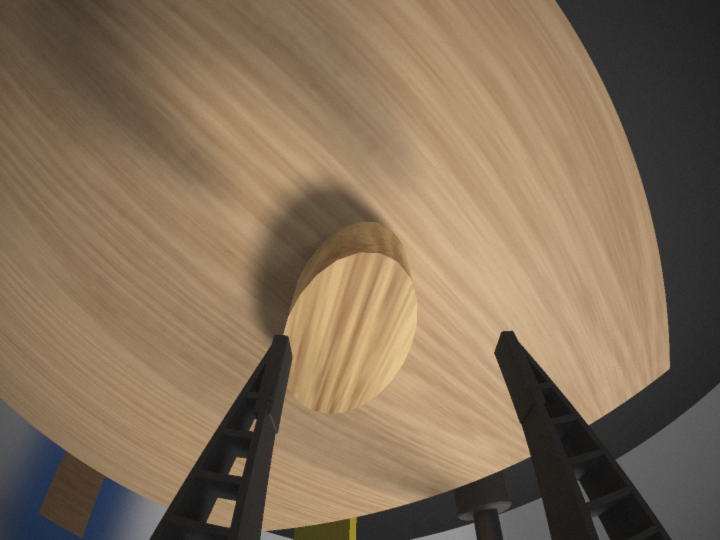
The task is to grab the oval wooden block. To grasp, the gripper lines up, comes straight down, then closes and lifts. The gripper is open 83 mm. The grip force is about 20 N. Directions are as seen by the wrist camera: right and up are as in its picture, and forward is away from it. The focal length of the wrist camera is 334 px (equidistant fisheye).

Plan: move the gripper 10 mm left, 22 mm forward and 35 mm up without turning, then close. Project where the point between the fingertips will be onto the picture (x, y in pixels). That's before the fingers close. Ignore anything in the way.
(368, 258)

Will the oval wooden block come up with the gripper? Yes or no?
No

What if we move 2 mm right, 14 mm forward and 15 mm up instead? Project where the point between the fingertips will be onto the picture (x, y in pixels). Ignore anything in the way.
(399, 305)

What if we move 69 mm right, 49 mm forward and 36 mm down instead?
(503, 382)
